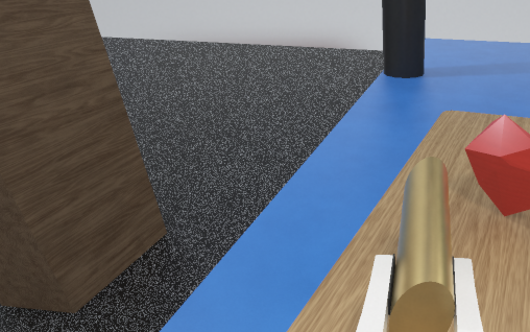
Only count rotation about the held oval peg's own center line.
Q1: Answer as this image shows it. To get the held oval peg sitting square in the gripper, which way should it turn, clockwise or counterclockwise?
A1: Counterclockwise

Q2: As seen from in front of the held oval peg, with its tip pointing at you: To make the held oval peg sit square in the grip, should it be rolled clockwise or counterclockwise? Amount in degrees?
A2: 14° clockwise

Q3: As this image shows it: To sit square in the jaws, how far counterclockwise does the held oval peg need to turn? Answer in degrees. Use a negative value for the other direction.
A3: +14

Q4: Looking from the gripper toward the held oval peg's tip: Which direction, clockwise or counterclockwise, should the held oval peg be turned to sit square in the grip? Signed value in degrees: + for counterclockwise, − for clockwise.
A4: +14
